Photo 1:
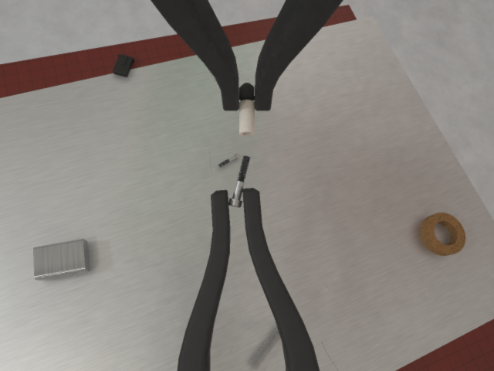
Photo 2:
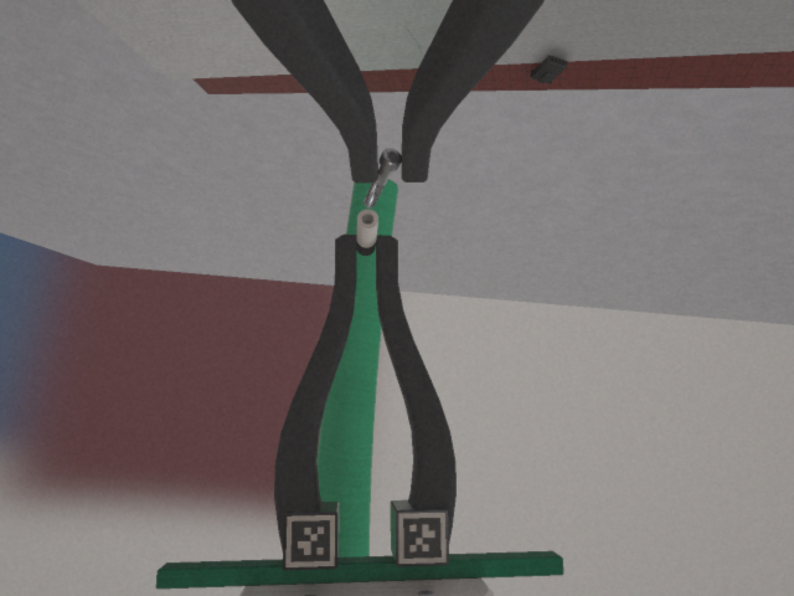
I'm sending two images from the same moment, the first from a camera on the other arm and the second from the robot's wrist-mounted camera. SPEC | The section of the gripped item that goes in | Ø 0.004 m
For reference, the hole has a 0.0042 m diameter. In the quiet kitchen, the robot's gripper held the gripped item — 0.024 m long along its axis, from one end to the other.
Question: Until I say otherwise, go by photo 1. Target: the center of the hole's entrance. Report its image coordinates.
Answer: (246, 134)
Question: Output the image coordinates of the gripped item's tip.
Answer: (246, 156)
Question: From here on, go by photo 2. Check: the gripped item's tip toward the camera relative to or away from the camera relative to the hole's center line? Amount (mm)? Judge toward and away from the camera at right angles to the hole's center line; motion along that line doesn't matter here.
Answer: away, 0.1 mm
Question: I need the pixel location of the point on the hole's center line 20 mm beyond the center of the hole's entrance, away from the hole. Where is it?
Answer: (370, 188)
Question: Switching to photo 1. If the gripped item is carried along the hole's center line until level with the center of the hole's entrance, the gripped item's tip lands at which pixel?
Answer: (246, 134)
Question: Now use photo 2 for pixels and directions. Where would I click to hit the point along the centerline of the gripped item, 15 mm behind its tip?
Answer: (382, 175)
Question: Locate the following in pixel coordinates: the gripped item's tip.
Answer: (369, 203)
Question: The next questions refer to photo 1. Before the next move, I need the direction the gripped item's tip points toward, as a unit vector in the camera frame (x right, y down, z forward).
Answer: [0.24, -0.97, 0.05]
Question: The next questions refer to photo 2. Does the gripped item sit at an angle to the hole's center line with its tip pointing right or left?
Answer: left
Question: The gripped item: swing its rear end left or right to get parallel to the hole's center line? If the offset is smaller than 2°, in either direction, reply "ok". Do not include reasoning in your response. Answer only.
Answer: left
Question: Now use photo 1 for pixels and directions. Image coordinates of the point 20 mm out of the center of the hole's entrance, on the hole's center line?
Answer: (246, 175)
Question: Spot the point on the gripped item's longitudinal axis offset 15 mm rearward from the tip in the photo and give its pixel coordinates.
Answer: (239, 187)
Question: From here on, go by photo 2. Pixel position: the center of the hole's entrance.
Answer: (367, 218)
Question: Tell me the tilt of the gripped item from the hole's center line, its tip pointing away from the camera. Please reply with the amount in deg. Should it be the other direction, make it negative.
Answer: -7
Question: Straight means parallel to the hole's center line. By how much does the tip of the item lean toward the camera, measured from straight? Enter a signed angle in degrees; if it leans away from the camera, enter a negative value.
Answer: 7°
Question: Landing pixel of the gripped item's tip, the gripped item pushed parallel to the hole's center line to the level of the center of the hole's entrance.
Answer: (367, 218)
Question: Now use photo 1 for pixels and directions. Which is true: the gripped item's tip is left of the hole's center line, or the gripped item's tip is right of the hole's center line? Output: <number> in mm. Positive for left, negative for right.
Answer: 0.0
